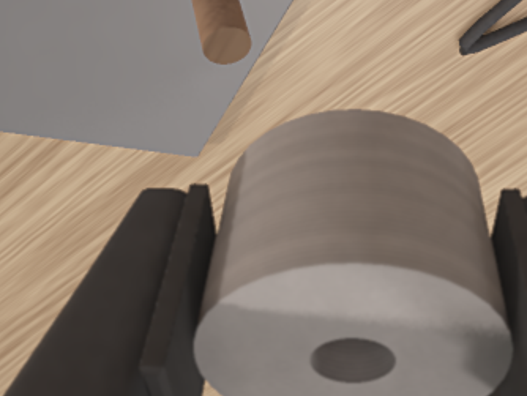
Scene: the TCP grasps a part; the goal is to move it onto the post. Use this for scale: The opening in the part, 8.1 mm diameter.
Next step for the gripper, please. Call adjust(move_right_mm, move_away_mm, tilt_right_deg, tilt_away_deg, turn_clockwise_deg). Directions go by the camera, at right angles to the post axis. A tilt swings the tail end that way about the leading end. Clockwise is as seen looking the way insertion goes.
adjust(-9.0, -8.1, 16, 11, 0)
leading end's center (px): (353, 203)
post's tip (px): (227, 46)
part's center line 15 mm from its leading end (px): (353, 318)
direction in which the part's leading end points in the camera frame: [0.01, -0.61, 0.79]
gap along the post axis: 24 mm
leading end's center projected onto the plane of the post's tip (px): (303, 67)
